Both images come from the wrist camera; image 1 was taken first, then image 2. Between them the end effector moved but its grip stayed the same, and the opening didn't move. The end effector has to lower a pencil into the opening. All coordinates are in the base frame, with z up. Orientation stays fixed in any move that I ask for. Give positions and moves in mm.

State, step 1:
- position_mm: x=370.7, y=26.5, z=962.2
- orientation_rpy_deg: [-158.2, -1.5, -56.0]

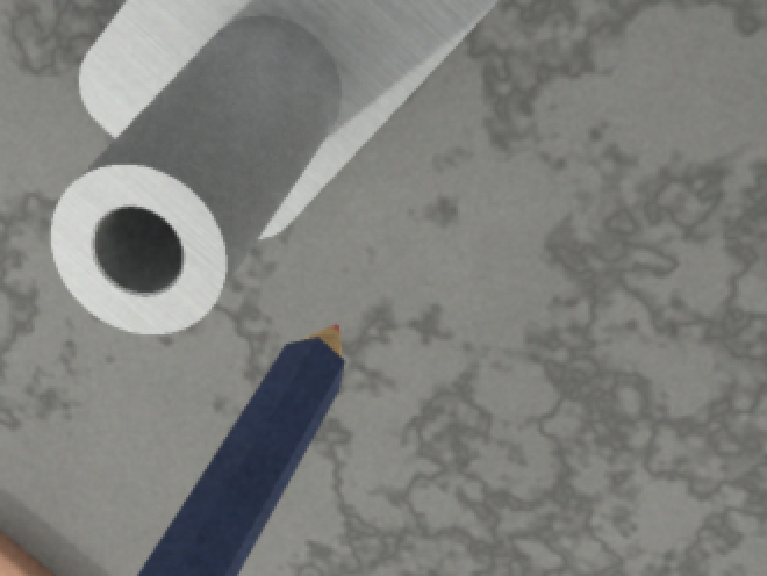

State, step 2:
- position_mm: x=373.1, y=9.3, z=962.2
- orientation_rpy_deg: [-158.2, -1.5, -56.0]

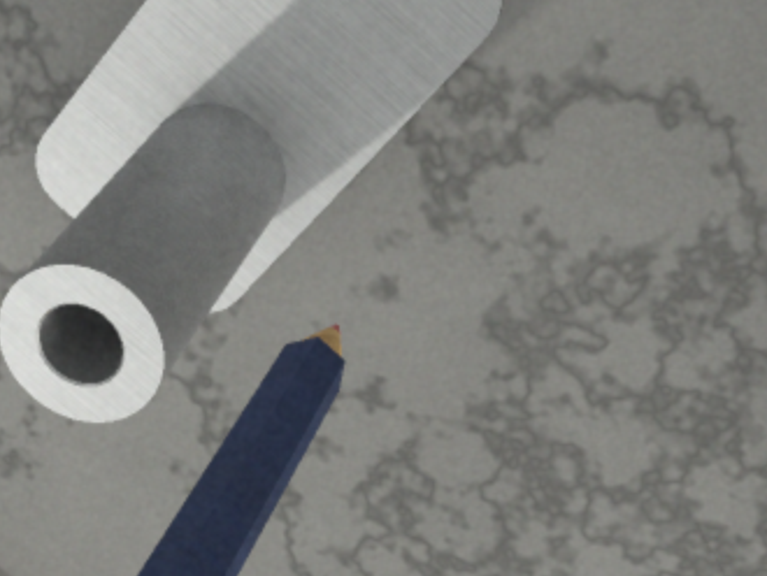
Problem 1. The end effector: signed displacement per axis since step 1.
x=2.4, y=-17.2, z=0.0
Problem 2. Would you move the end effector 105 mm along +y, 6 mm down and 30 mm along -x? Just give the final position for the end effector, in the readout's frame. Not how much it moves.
x=343.1, y=114.3, z=956.2
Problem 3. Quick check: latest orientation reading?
[-158.2, -1.5, -56.0]
